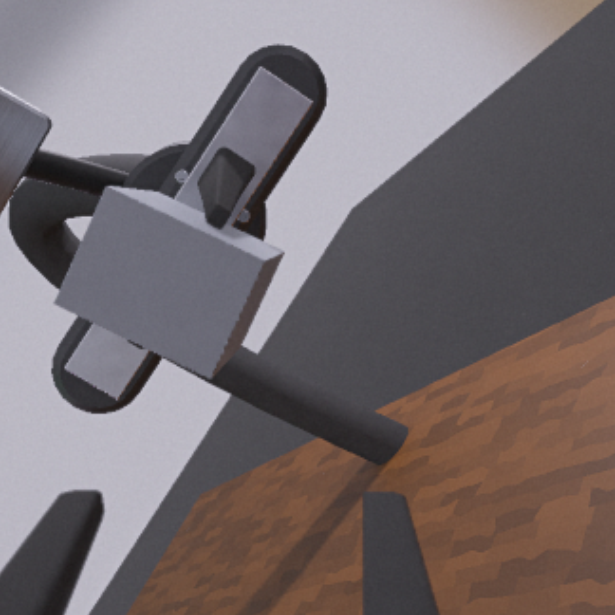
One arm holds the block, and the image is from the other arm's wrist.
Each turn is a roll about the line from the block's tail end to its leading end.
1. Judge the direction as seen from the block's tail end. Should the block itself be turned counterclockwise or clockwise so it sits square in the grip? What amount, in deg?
counterclockwise, 9°
